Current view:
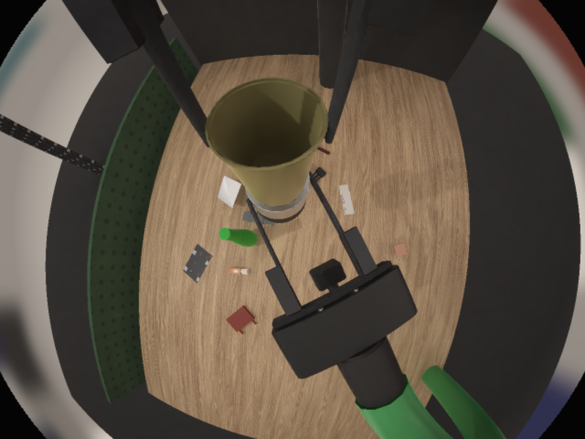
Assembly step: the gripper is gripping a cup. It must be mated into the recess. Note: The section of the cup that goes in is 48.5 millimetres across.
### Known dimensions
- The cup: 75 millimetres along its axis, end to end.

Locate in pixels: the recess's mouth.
(276,179)
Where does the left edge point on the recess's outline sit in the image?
(249,184)
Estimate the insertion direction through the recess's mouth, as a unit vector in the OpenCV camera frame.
[-0.01, 0.21, 0.98]
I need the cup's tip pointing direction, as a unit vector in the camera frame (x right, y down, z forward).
[-0.01, 0.21, 0.98]
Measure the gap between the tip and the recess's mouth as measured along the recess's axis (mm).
25 mm
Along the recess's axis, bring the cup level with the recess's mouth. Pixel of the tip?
(277,187)
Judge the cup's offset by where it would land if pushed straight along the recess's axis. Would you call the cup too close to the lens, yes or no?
Yes
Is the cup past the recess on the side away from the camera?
No
